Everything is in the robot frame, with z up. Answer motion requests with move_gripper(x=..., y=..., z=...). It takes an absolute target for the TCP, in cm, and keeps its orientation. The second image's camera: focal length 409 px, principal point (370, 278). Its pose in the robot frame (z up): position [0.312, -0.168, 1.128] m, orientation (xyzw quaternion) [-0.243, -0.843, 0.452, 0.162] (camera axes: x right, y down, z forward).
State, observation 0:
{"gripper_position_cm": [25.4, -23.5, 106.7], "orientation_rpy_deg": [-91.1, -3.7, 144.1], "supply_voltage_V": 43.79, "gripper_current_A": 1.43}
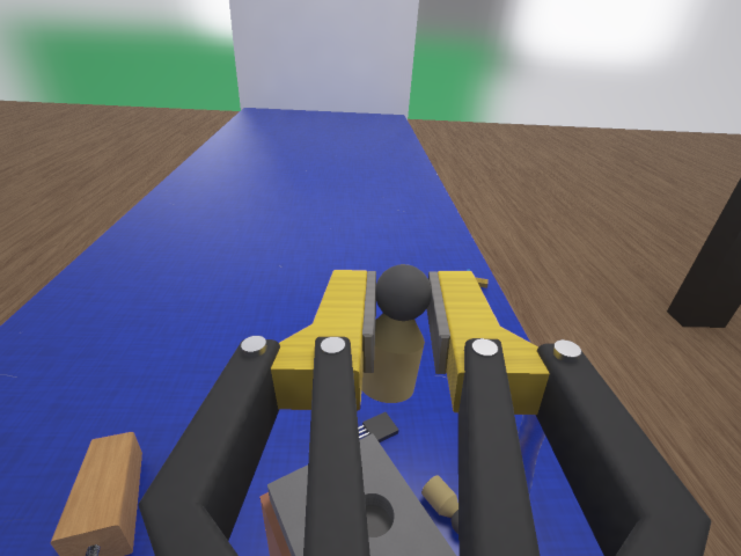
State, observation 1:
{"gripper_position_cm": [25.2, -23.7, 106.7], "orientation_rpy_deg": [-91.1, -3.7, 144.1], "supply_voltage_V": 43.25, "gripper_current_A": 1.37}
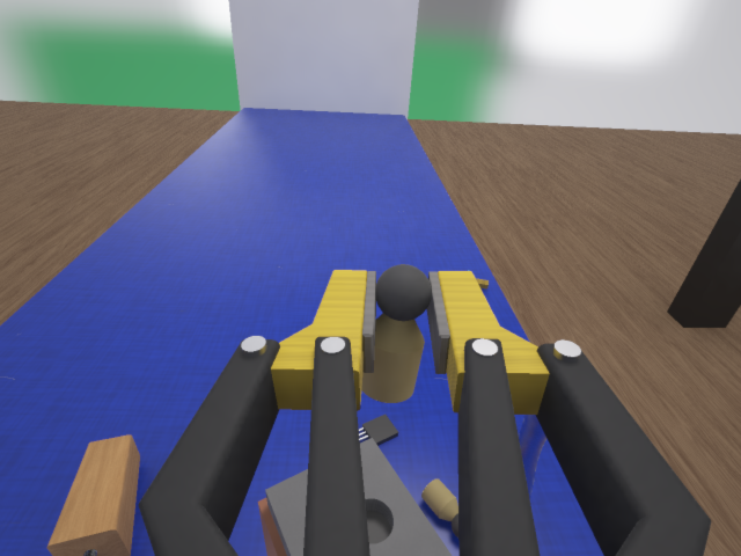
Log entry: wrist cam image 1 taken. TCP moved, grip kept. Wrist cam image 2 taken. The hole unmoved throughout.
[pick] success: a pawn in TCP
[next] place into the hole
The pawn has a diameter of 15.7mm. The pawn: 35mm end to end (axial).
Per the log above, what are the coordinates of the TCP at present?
[25.2, -23.7, 106.7]

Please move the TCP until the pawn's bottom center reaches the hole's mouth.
move_gripper(x=25.2, y=-23.7, z=99.6)
